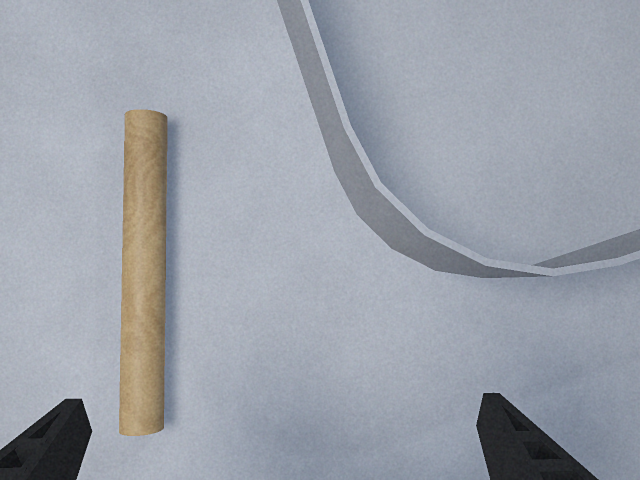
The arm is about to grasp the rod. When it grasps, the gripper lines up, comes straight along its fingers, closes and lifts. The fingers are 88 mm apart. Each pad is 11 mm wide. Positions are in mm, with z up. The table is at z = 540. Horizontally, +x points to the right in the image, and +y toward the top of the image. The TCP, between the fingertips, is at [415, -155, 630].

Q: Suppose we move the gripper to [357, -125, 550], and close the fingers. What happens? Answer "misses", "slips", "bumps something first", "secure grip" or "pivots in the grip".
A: secure grip
